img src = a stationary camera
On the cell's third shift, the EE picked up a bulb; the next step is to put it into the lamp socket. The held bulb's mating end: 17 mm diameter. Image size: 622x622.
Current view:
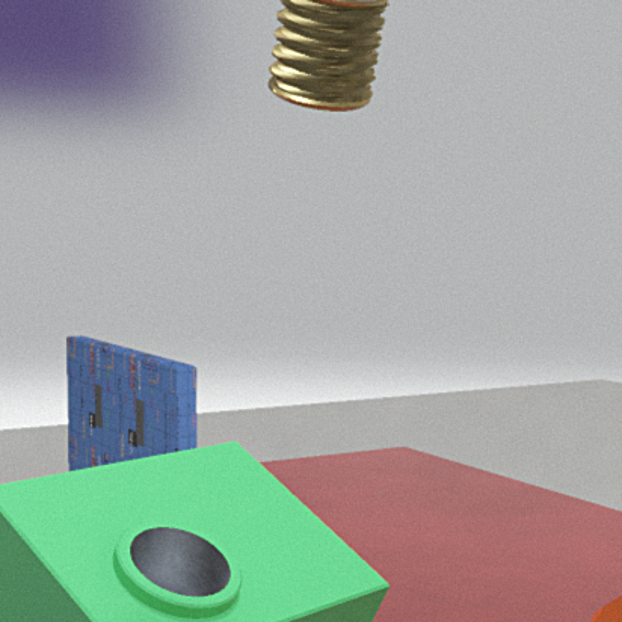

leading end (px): (318, 94)
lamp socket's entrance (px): (180, 560)
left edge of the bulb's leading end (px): (271, 85)
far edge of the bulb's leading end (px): (324, 80)
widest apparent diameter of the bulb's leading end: 97 px
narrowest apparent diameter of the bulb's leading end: 30 px
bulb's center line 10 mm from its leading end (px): (328, 31)
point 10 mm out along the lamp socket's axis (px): (198, 516)
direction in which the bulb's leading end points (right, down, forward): [-0.14, 0.85, 0.50]
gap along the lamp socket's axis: 81.4 mm
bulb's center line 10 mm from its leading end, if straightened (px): (341, 33)
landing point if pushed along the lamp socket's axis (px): (165, 502)
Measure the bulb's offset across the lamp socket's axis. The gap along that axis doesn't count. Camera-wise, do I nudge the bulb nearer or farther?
nearer
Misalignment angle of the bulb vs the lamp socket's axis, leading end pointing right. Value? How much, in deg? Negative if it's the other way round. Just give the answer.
+11
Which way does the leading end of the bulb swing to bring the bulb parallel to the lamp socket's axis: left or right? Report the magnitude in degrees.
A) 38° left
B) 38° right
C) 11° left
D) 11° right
C
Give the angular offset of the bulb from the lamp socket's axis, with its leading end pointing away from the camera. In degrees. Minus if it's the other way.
+5
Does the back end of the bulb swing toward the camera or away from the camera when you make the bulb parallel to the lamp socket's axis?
away
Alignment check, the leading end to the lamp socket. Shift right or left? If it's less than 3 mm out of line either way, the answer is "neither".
right
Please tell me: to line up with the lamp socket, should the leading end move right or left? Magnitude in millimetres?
6.3 mm right
